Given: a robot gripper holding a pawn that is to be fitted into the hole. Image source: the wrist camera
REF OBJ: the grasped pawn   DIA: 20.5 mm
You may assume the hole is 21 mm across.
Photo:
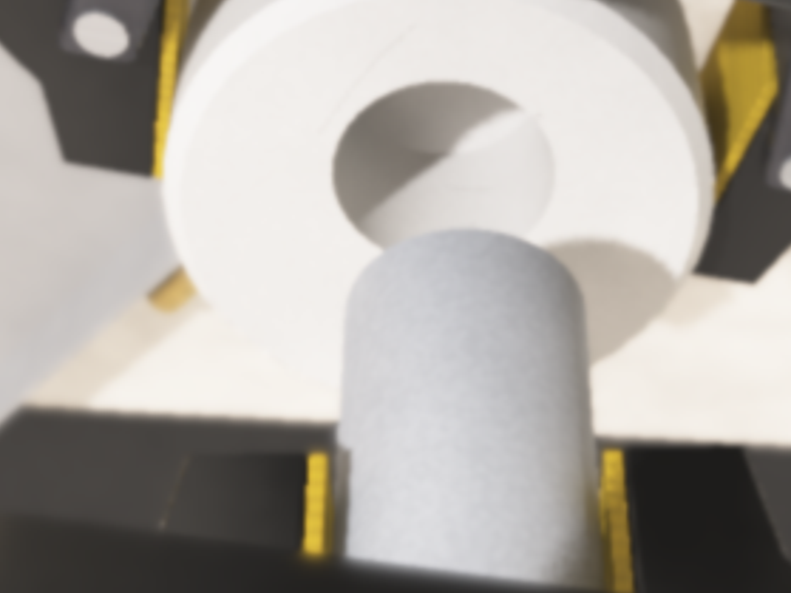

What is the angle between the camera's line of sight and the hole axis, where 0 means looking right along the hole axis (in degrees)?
38.1°

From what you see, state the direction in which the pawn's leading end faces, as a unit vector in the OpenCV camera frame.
[-0.01, -0.83, 0.55]

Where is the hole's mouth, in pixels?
(443, 178)

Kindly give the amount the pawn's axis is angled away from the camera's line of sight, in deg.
45.1°

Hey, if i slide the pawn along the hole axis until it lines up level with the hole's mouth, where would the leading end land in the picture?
(463, 168)

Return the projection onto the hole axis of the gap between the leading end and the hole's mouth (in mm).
19.7 mm

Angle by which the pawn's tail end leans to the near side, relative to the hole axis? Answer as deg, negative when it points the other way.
-2.0

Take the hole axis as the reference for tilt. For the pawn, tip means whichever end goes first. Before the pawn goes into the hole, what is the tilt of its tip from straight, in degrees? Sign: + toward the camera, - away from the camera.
+2.0°

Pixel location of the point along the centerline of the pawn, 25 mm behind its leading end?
(467, 555)

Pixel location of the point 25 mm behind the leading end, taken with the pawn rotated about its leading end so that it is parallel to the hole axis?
(468, 548)

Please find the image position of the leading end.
(465, 317)

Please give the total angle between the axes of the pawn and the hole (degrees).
2.0°
